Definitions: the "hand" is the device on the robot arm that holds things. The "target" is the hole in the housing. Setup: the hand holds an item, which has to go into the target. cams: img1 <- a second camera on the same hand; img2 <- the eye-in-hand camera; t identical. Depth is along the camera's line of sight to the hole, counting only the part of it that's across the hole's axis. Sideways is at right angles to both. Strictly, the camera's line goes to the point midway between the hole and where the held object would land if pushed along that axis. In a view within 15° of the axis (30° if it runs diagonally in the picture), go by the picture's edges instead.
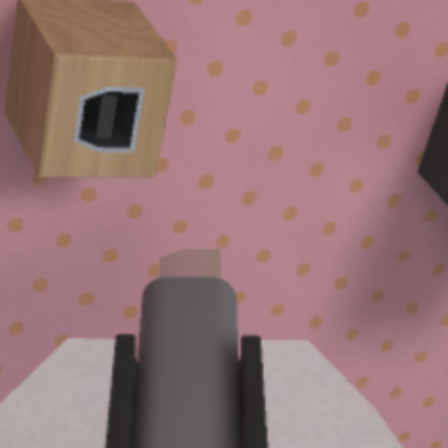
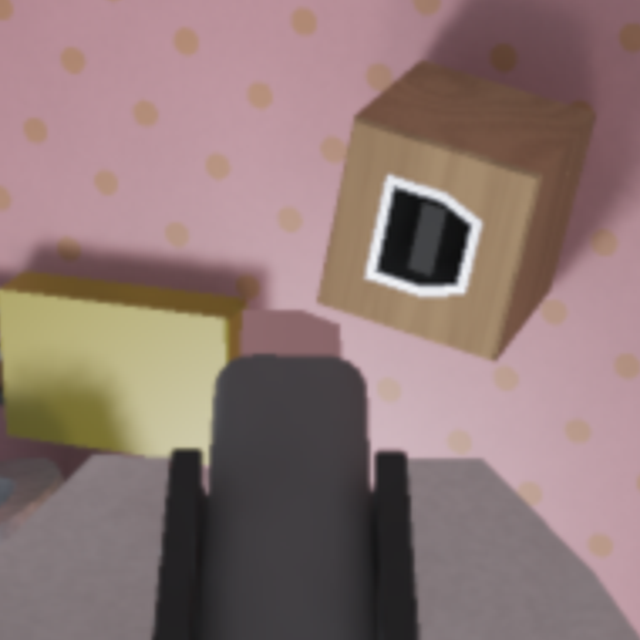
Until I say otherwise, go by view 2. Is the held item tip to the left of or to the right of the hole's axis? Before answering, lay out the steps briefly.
Tip at (291, 355), hole at (424, 242)
Gap along the axis ≈ 36.0 mm
Pushed straight in, it lands at (433, 211)
Its miss has a component of 8.3 px to the right
Scale that way ≈ 10.88 px/mm
Offset = 8.3 / 10.88 = 0.8 mm
Answer: right
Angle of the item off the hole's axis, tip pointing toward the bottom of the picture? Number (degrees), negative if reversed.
-6
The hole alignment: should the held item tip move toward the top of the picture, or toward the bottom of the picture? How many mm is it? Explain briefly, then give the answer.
Tip at (291, 355), hole at (424, 242)
Gap along the axis ≈ 36.0 mm
Pushed straight in, it lands at (433, 211)
Its miss has a component of 32.0 px toward the top of the picture
Scale that way ≈ 10.88 px/mm
Offset = 32.0 / 10.88 = 2.9 mm
Answer: 2.9 mm down
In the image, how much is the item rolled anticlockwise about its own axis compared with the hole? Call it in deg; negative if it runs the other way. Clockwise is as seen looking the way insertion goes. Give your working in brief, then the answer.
Across its tip, its midline runs from (243, 355) to (340, 356)
Matched to the hole, that would run from (243, 348) to (339, 363)
So it's rolled about 10° anticlockwise
Answer: 10
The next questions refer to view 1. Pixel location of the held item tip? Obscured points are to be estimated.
(190, 277)
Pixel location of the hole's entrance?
(108, 119)
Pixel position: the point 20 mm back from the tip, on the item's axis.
(188, 362)
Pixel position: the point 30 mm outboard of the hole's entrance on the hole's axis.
(179, 230)
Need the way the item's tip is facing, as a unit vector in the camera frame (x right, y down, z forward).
[-0.02, -0.57, 0.82]
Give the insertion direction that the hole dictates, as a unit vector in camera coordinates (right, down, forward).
[-0.36, -0.62, 0.70]
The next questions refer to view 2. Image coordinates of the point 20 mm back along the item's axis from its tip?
(289, 494)
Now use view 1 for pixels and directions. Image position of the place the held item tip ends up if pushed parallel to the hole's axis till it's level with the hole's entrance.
(104, 139)
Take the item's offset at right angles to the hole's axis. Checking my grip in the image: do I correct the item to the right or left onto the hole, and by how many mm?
Right, 2.0 mm
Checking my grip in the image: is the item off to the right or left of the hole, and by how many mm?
Left, 2.0 mm
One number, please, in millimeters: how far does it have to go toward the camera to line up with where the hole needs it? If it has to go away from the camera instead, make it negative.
+2.3 mm
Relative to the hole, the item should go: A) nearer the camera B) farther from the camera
A
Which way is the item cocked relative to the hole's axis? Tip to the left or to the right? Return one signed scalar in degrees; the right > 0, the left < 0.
15
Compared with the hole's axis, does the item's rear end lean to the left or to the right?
left
